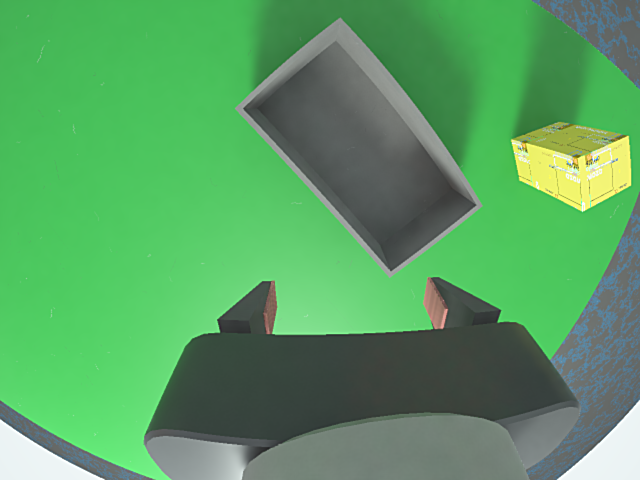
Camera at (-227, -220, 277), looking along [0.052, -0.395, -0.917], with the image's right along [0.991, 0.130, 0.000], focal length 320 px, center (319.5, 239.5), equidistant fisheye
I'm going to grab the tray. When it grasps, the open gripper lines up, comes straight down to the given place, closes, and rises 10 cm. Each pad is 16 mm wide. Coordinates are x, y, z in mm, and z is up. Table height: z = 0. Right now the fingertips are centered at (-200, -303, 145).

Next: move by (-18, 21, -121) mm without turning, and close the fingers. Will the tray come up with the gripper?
Yes.
